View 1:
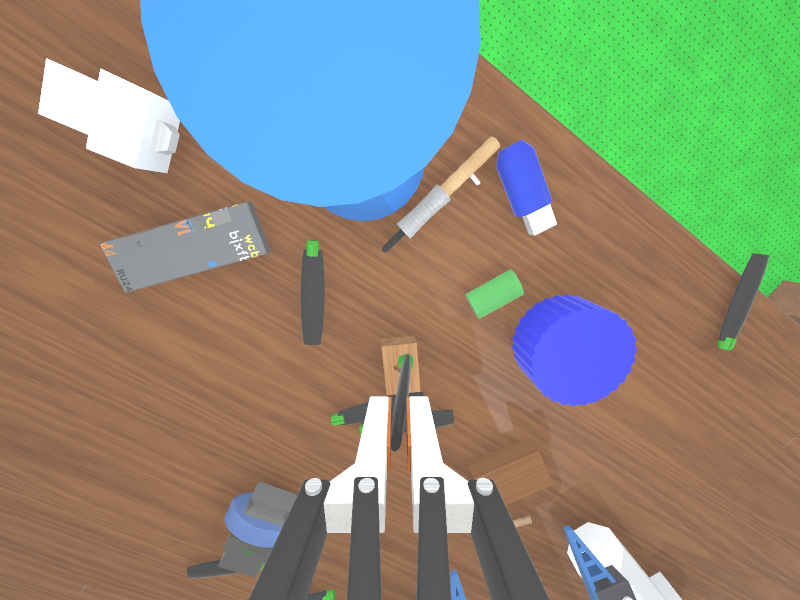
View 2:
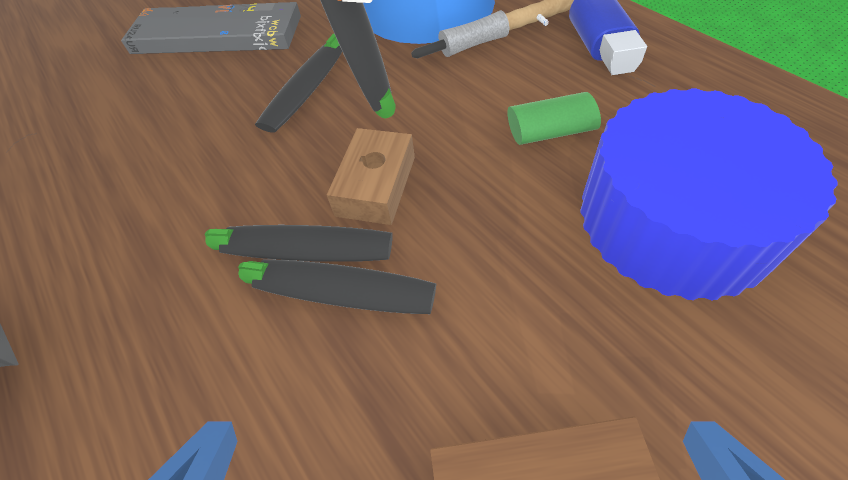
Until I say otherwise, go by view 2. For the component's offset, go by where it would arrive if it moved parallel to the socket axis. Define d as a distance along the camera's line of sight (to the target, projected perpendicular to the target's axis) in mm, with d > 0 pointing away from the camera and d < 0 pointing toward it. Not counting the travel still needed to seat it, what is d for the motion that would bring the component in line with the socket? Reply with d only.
-8.9

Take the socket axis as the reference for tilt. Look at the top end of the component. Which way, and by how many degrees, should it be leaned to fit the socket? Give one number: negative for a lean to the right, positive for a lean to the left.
-10°

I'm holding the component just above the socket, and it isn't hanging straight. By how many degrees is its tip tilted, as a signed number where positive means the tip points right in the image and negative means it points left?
10°

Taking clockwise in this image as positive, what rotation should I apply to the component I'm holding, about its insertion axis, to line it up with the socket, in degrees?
-15°

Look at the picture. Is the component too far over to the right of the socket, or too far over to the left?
right
